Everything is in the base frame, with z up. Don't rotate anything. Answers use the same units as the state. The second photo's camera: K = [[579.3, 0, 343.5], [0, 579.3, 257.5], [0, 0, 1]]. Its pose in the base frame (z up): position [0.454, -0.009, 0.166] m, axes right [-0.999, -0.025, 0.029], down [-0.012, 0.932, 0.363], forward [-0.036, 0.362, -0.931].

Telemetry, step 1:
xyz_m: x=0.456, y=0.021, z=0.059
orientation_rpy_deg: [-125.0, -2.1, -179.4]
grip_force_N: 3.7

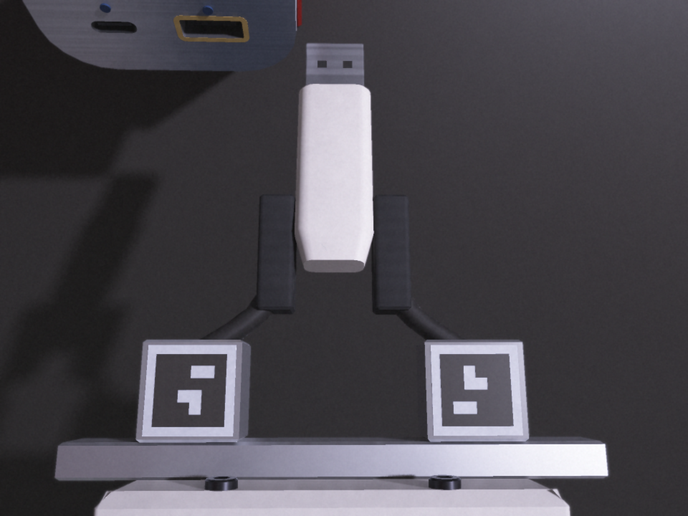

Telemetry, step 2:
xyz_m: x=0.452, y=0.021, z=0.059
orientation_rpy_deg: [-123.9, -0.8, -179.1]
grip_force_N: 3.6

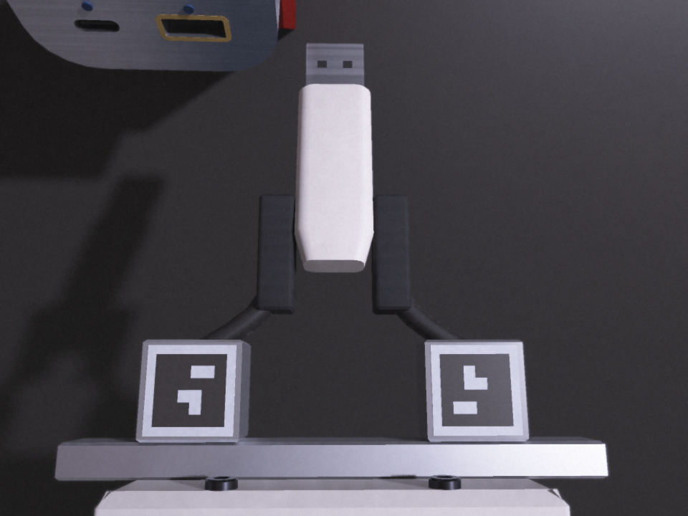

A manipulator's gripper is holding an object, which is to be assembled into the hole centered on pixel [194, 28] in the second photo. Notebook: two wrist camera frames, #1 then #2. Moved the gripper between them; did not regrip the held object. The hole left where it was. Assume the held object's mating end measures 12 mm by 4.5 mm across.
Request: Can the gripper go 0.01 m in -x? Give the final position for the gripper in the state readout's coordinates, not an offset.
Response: x=0.442, y=0.021, z=0.059
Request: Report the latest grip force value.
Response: 3.6 N
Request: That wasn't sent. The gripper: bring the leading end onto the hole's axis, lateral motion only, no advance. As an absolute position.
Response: x=0.481, y=0.018, z=0.063
